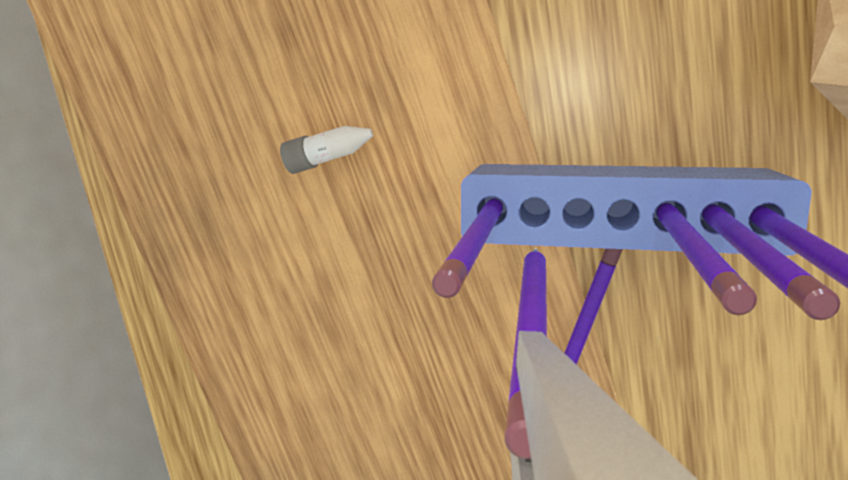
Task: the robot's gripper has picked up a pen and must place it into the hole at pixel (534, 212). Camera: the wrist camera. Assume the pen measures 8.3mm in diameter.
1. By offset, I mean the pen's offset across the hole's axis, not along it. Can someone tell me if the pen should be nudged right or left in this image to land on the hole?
It should be nudged left.

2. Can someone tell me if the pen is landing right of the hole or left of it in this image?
It's landing right of it.

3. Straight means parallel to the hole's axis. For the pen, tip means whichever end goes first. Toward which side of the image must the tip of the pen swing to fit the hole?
Right

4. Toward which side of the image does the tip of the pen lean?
Left

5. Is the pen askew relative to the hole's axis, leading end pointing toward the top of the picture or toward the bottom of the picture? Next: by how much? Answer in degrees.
Up, 1 degree

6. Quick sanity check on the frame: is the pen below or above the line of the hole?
Below

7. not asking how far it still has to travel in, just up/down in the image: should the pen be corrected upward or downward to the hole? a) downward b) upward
b

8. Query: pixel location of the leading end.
(535, 248)

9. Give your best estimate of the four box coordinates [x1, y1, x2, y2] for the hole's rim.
[519, 197, 549, 227]

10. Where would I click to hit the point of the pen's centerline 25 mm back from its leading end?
(534, 266)

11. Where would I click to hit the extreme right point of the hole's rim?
(549, 213)

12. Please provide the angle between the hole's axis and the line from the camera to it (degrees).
11 degrees

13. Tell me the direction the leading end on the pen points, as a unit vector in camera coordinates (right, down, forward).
[0.17, -0.26, 0.95]

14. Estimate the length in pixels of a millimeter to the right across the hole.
2.3

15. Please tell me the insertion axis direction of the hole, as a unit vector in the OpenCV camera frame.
[0.21, -0.24, 0.95]

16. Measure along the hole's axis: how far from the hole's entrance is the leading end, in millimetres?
Unclear from nearly end-on: roughly 20 to 49 mm. A side view would settle it.

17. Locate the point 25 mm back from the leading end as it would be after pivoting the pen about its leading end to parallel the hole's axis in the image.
(532, 265)

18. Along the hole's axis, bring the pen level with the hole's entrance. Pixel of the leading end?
(538, 234)
